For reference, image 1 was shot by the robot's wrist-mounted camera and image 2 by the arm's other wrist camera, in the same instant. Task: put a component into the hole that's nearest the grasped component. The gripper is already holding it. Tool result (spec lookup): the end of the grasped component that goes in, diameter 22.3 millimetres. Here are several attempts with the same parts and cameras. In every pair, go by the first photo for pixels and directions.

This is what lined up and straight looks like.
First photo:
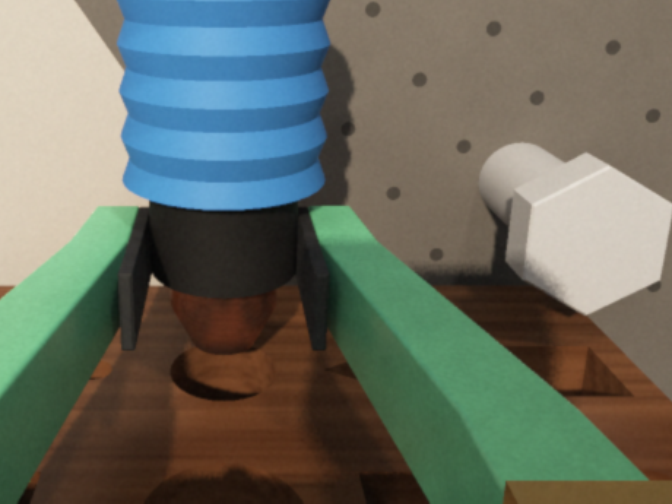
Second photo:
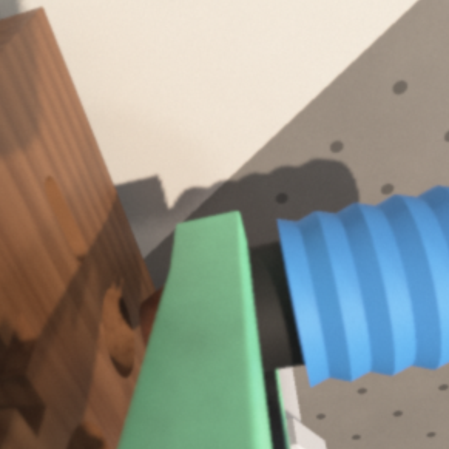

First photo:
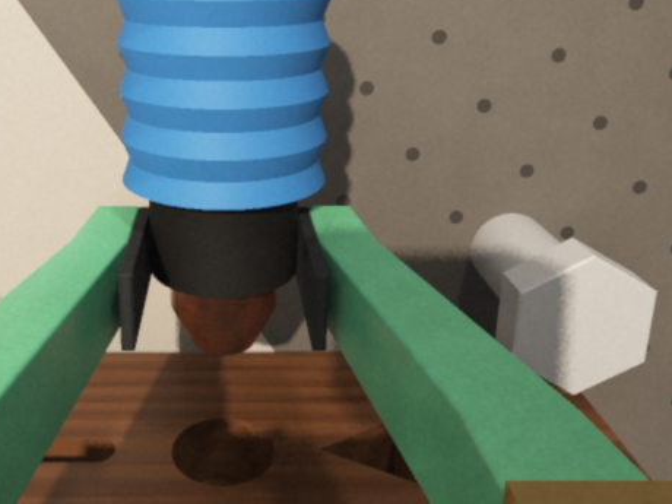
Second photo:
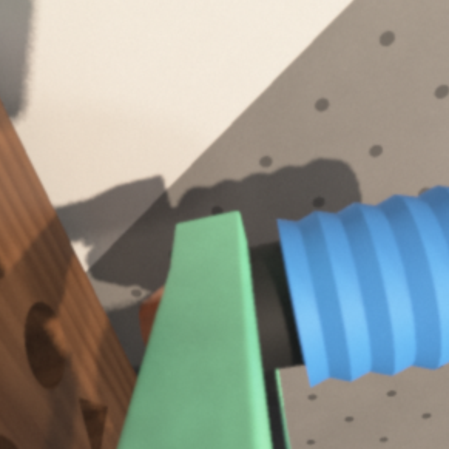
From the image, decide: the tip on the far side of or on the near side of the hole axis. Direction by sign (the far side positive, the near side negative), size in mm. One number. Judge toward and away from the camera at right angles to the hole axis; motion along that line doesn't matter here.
0.0
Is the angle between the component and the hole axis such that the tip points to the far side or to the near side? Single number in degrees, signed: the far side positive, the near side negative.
0
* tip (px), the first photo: (223, 338)
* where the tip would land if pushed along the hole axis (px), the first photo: (224, 449)
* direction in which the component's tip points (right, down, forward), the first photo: [0.00, 0.96, 0.28]
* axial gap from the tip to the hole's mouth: 27.8 mm

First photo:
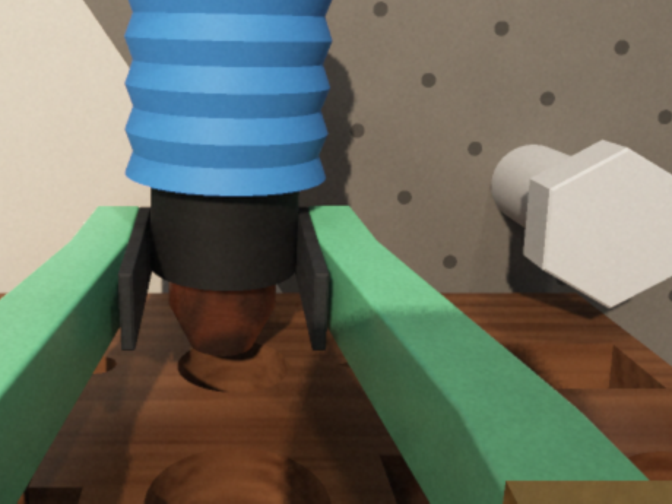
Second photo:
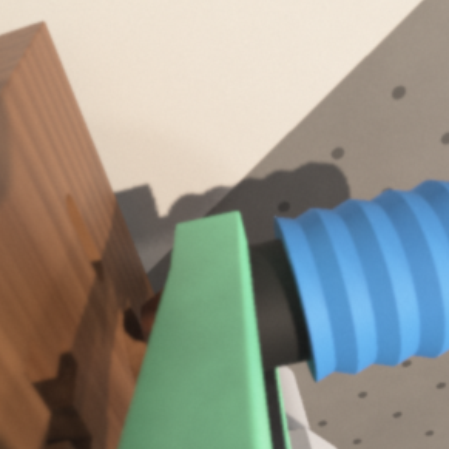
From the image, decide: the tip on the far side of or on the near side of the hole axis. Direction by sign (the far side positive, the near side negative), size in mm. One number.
3.7
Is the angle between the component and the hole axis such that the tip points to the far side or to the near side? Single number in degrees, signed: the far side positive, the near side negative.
0
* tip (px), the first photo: (221, 342)
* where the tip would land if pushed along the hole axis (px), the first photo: (221, 356)
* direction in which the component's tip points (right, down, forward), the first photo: [-0.02, 0.98, 0.19]
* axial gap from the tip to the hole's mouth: 3.3 mm

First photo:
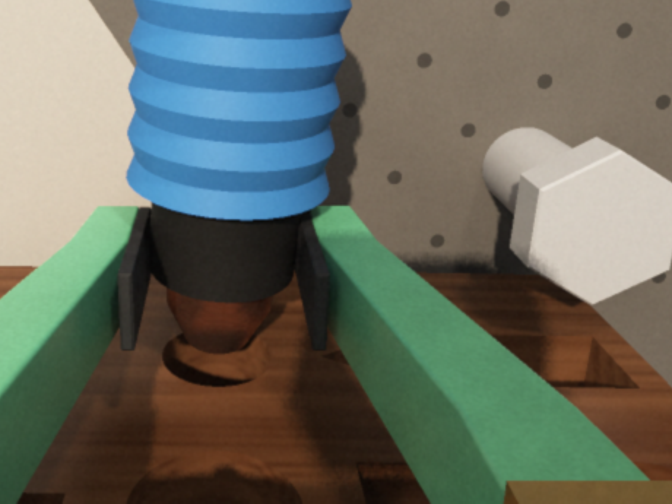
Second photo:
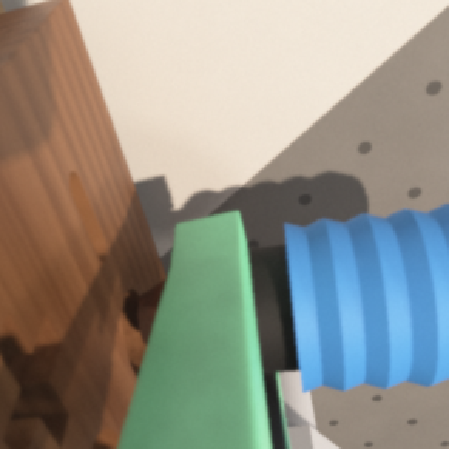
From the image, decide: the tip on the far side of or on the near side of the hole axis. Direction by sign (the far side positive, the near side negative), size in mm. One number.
4.9
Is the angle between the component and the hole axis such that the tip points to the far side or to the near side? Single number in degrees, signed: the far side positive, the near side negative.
2
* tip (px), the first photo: (216, 336)
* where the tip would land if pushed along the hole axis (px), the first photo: (216, 342)
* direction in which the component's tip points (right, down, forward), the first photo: [-0.07, 0.94, 0.33]
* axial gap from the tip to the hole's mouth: 1.5 mm

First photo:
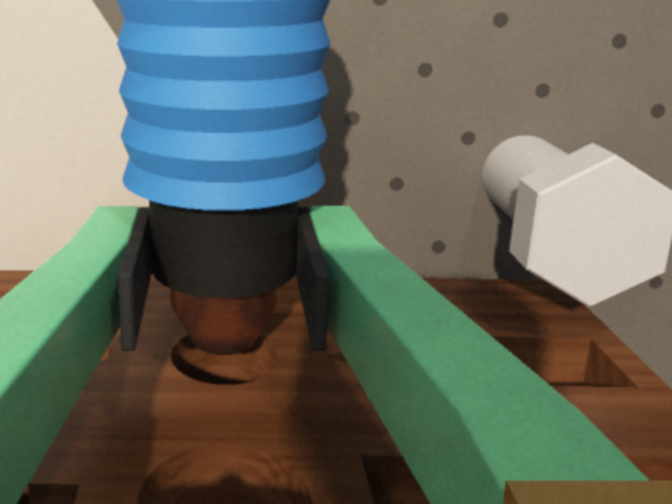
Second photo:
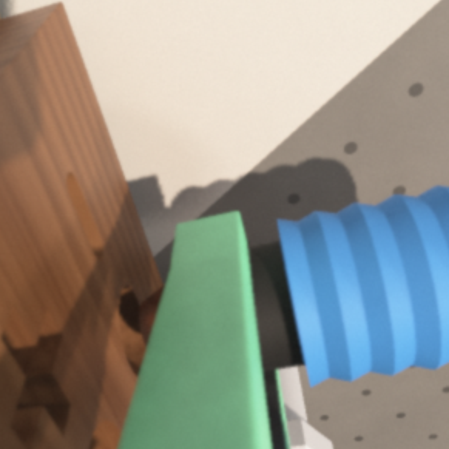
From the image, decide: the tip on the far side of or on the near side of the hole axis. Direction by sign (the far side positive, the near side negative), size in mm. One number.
0.3
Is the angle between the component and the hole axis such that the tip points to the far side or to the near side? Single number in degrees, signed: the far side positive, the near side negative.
0
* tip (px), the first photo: (223, 338)
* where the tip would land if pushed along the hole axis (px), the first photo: (223, 353)
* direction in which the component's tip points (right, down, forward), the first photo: [0.00, 0.96, 0.28]
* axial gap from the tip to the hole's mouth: 3.6 mm
